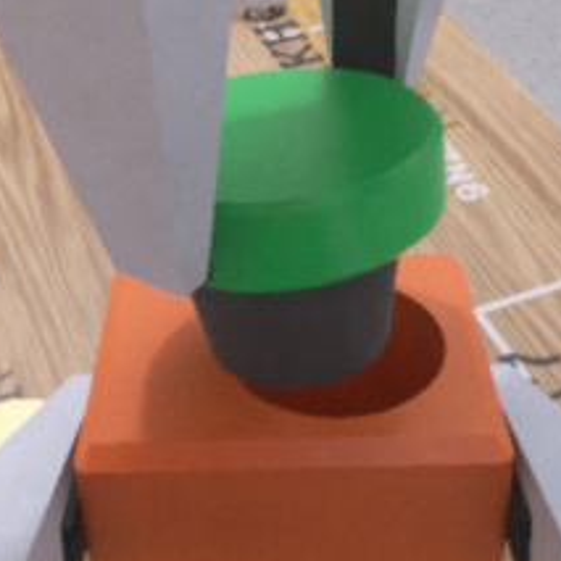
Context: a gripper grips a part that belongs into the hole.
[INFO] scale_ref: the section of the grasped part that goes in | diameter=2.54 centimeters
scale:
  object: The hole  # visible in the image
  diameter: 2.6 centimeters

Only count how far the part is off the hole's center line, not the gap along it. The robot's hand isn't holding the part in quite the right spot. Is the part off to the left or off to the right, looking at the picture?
It's off to the left.

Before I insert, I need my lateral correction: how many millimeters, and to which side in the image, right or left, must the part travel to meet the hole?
4 mm, right

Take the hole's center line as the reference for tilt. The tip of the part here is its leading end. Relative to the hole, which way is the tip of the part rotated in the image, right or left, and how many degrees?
Right, 4 degrees

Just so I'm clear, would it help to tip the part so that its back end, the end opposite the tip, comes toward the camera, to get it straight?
Yes

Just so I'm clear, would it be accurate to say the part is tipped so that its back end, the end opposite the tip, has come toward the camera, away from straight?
No

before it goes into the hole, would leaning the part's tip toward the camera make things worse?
yes
